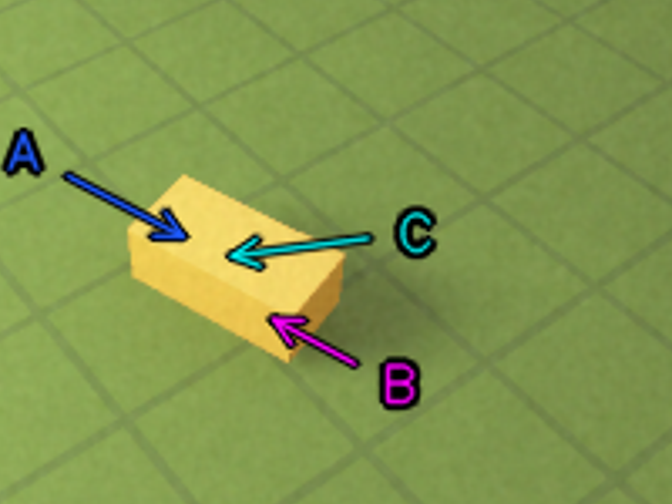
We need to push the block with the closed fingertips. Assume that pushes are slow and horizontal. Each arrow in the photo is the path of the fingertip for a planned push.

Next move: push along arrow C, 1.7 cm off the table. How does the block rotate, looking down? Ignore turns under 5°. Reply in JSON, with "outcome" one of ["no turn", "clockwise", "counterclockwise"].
{"outcome": "clockwise"}
